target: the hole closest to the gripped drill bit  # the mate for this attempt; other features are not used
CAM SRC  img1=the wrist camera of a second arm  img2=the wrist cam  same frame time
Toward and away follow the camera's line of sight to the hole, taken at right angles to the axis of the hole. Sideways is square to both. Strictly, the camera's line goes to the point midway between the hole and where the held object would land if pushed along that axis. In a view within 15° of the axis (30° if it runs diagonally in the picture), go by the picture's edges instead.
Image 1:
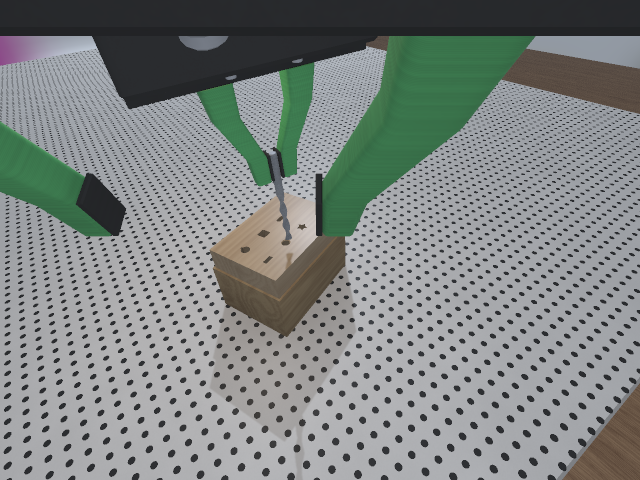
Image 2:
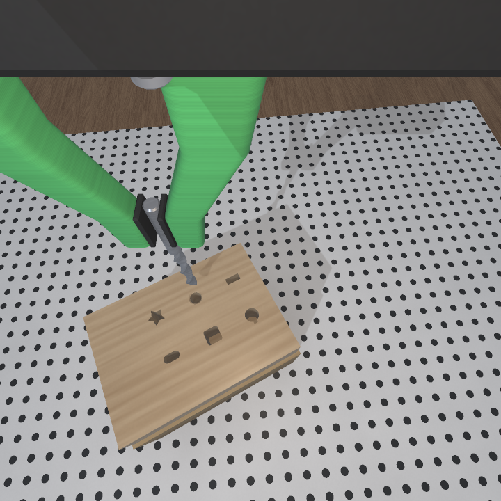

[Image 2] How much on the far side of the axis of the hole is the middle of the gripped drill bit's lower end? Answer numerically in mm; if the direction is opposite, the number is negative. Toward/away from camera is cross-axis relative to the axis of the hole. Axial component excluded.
+5
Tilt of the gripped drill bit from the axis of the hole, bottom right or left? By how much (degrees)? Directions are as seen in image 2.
Left, 1°
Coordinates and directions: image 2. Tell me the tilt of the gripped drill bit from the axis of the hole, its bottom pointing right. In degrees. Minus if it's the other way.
-1
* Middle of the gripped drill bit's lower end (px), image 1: (288, 238)
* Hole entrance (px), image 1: (285, 242)
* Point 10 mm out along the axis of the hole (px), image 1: (284, 232)
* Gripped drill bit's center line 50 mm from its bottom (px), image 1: (277, 178)
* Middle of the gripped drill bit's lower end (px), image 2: (192, 282)
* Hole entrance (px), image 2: (195, 297)
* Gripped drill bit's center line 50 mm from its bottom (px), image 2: (166, 232)
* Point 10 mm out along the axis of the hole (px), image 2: (191, 291)
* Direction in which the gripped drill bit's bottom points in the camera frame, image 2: [0.00, 0.43, 0.90]
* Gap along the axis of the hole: 7 mm
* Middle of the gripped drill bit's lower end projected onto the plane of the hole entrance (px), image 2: (194, 287)
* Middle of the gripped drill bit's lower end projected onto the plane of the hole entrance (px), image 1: (289, 246)
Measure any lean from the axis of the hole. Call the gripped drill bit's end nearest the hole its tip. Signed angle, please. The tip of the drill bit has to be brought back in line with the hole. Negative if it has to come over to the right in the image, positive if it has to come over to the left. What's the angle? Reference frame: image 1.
2°
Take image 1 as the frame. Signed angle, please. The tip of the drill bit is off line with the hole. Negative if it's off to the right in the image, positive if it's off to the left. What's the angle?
-2°
